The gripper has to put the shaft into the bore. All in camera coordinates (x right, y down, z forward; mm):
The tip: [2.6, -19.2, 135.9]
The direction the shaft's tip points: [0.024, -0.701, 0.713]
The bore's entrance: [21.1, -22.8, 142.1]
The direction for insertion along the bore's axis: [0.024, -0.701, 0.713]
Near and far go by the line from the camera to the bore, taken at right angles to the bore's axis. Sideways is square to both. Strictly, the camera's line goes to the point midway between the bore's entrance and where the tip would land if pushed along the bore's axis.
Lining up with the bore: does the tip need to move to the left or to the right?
right
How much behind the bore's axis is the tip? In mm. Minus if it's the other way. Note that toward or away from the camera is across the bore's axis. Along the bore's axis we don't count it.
-3.8
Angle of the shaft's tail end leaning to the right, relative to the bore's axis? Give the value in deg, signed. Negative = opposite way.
0
